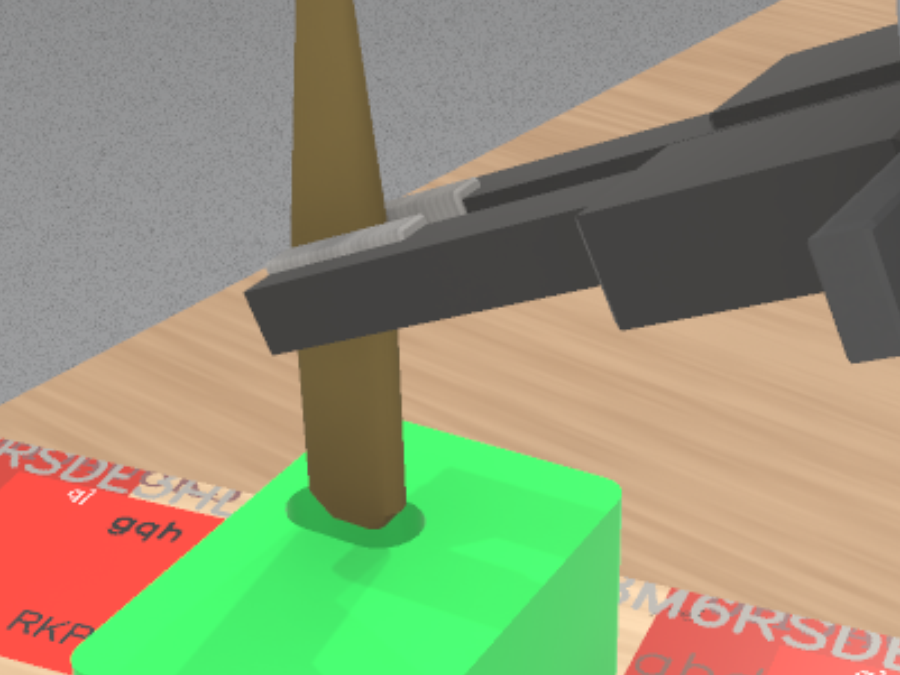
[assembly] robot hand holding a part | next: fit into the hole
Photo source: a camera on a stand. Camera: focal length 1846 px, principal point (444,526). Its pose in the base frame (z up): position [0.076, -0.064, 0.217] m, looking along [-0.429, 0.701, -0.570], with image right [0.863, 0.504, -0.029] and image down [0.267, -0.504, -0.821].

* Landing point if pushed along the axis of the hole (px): (359,524)
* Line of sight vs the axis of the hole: 56 degrees
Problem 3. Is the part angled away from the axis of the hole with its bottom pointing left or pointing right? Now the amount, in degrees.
0 degrees
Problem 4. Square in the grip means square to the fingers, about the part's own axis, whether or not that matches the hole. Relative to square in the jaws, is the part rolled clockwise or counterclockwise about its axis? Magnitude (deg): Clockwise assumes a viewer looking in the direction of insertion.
Counterclockwise, 2 degrees
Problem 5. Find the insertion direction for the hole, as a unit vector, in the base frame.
[0.00, 0.00, -1.00]
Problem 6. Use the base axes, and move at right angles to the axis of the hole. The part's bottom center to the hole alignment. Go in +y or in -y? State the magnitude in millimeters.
+y, 2.0 mm
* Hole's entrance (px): (354,514)
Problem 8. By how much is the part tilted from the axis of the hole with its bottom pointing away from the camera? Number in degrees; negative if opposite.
0
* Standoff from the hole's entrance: 1.4 mm
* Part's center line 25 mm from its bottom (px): (349,372)
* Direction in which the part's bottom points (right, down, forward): [0.03, 0.82, 0.58]
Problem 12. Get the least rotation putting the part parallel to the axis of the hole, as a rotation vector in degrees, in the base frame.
[0, 0, 0]
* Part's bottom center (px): (358,516)
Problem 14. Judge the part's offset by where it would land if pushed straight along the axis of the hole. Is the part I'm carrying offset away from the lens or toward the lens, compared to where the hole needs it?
It's offset toward the lens.
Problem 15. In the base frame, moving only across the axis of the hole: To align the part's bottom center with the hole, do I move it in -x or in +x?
-x
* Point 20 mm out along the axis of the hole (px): (347,400)
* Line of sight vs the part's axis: 55 degrees
